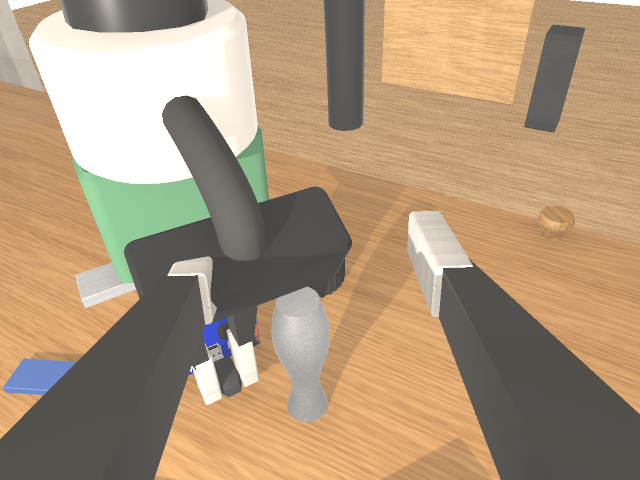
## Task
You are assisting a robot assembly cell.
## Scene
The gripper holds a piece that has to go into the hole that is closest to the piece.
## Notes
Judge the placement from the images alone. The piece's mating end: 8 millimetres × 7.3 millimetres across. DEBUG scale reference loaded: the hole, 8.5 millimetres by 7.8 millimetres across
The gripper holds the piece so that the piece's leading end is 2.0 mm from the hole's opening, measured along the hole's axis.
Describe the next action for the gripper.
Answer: It's lined up and straight, so push it straight in.
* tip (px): [214, 352]
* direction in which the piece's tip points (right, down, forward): [-0.50, -0.52, 0.69]
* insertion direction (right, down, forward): [-0.50, -0.52, 0.69]
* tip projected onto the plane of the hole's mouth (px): [213, 350]
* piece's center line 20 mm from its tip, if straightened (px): [225, 373]
